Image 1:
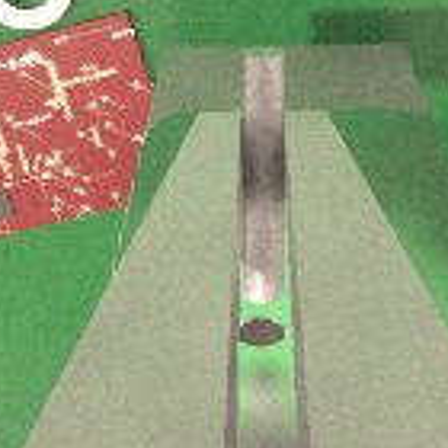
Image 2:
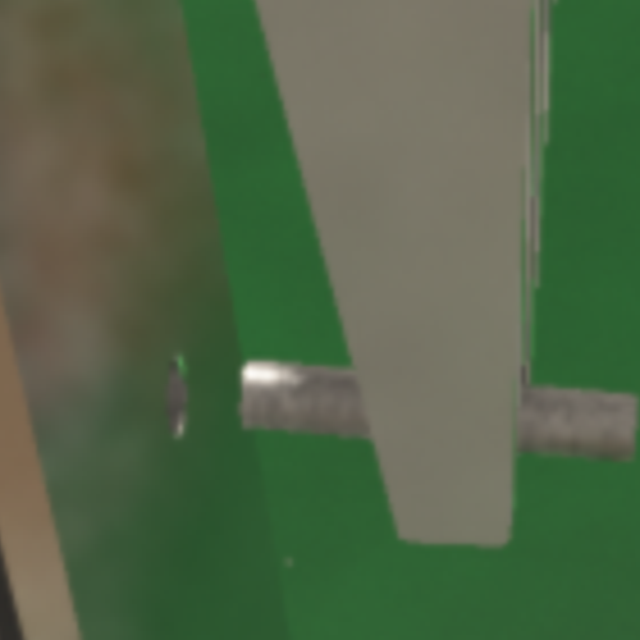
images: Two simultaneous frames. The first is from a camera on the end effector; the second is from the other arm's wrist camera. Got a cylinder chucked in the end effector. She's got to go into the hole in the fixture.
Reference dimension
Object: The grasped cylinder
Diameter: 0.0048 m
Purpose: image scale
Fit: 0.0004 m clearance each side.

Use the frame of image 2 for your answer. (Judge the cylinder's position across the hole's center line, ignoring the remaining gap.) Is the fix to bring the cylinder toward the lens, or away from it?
Away from the lens, 1 mm.
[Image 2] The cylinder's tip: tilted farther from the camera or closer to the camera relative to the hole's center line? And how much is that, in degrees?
closer, 2.8 degrees
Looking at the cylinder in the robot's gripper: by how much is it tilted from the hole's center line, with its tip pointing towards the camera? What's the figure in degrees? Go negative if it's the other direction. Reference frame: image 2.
2.8
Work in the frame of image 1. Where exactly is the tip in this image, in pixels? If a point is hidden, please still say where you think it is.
(263, 293)
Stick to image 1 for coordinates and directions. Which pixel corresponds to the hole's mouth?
(260, 331)
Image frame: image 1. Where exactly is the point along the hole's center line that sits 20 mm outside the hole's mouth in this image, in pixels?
(258, 171)
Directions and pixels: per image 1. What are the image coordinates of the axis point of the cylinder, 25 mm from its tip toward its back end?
(263, 79)
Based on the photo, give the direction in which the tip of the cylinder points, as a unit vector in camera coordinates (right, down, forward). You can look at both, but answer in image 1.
[0.00, 0.98, 0.18]
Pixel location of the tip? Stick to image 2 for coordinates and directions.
(247, 393)
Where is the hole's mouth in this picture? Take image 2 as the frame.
(177, 396)
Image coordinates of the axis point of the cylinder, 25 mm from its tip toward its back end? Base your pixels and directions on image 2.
(592, 424)
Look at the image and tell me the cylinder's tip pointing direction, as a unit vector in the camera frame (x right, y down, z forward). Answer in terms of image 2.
[-0.99, -0.09, 0.09]
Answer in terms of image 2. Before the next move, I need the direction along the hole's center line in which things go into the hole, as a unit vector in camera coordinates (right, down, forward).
[-0.99, -0.01, 0.14]
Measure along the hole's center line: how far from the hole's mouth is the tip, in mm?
5 mm
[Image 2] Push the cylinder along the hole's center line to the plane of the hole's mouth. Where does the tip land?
(174, 392)
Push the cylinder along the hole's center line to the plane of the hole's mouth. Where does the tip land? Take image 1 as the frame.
(263, 334)
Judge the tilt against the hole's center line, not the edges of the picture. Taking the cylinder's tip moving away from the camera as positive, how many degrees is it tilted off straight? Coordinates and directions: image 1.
-5.0°
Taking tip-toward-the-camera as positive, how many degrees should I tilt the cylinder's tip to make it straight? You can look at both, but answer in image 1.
-5.0 degrees
